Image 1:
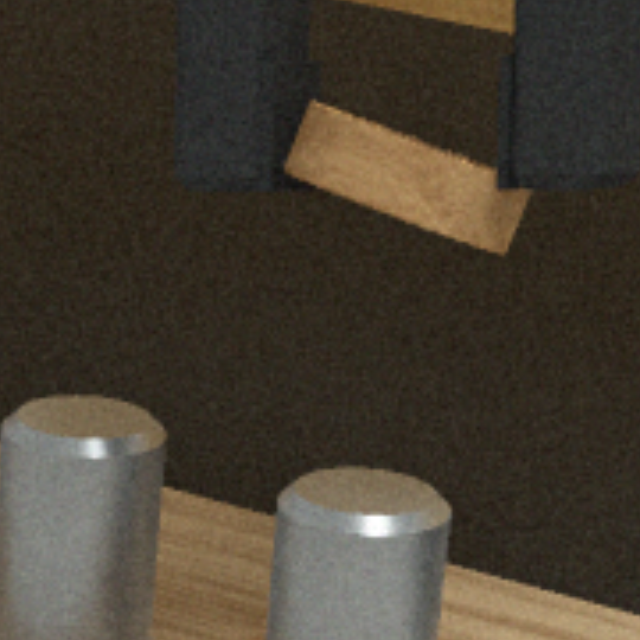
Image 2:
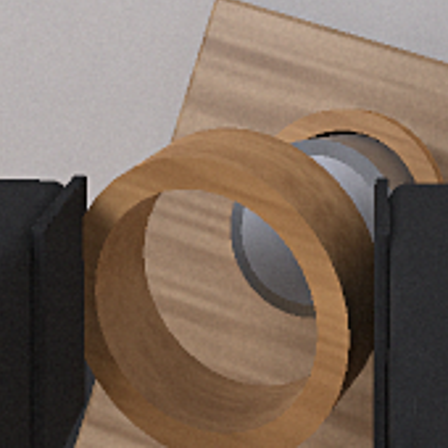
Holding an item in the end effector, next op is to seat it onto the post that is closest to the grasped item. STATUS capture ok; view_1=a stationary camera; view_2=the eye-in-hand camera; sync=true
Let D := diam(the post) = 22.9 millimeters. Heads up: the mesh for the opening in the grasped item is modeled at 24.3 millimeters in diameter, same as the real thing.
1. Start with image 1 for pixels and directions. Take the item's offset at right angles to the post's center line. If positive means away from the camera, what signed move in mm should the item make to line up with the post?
-0.9 mm
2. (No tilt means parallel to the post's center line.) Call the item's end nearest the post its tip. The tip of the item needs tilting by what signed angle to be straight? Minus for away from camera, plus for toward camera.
-14°
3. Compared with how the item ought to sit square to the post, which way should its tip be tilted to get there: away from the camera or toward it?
Away from the camera
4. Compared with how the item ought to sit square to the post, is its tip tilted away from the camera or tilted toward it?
Toward it
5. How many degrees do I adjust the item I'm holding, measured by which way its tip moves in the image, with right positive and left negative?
17°
